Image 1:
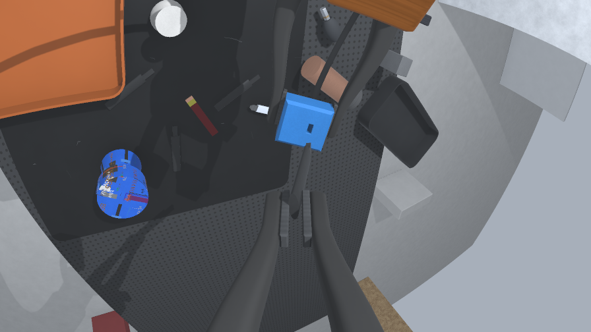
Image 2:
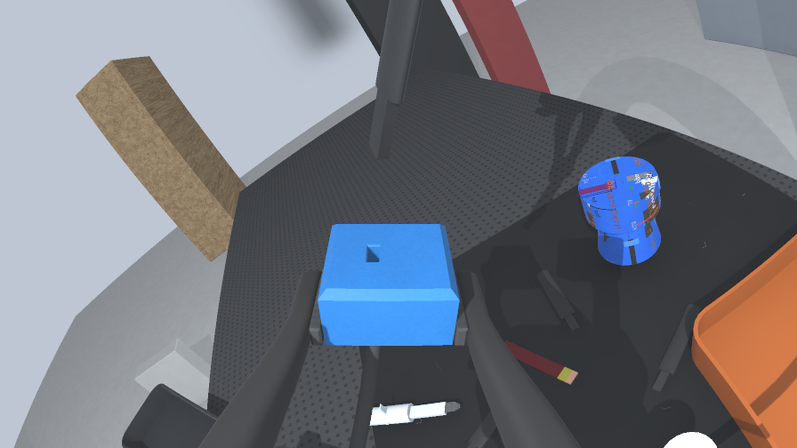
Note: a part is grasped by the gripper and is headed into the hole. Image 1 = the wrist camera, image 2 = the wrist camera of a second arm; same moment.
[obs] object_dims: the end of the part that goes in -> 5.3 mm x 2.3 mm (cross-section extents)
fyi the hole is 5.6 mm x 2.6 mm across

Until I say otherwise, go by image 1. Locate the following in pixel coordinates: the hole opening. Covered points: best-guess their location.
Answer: (309, 128)
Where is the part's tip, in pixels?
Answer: (308, 147)
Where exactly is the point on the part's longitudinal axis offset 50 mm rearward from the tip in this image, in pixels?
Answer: (297, 191)
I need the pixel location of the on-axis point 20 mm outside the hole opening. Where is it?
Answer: (311, 144)
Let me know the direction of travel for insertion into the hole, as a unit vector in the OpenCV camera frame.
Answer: [0.00, -0.51, 0.86]
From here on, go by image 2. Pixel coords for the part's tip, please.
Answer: (378, 152)
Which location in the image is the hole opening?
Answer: (373, 253)
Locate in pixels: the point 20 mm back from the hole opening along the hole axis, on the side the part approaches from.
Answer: (371, 172)
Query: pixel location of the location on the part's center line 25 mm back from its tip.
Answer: (401, 23)
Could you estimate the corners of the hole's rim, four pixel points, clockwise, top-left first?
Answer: (368, 245), (379, 245), (379, 261), (366, 261)
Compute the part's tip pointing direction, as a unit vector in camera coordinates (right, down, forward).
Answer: [-0.17, 0.74, 0.65]
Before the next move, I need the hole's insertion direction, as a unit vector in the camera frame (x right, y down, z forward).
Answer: [-0.01, 0.83, 0.56]
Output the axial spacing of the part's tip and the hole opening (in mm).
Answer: 24.2 mm
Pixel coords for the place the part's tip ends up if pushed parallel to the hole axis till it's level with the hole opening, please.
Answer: (379, 253)
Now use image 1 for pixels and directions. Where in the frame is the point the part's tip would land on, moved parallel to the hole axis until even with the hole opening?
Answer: (307, 128)
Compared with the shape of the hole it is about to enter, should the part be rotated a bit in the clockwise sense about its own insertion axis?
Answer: Yes
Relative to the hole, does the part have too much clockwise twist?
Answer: No.
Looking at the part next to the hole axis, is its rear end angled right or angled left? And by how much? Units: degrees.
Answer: left, 6°
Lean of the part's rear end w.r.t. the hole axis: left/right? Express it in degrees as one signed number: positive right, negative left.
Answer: -6
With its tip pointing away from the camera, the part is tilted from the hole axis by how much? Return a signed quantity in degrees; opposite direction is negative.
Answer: +10
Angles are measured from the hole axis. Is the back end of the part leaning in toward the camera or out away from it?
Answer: toward
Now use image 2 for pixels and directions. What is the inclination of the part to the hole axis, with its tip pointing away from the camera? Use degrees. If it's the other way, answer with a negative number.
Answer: +8
